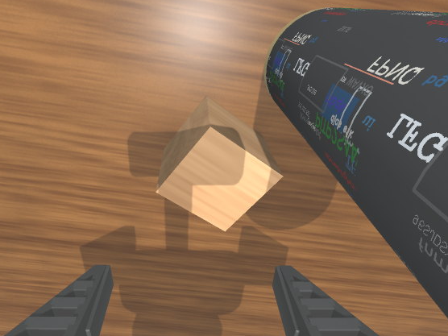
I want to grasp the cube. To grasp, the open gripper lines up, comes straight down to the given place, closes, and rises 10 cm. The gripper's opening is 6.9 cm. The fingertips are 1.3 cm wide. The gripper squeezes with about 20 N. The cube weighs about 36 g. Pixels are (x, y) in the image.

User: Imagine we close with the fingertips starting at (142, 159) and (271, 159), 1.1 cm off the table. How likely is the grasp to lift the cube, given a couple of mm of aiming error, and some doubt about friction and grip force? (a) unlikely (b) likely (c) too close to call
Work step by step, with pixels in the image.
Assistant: Way in: clear.
The fingers overlap it by 2.8 cm from their tips.
Width at the pads: 5.3 cm
Once gripped, the pads press on it about 5° from head-on.
Weight: about 36 g
Center of mass: (215, 160), 0.5 cm horizontally from the middle of where it's gripped
The pads can hold that.
Answer: b
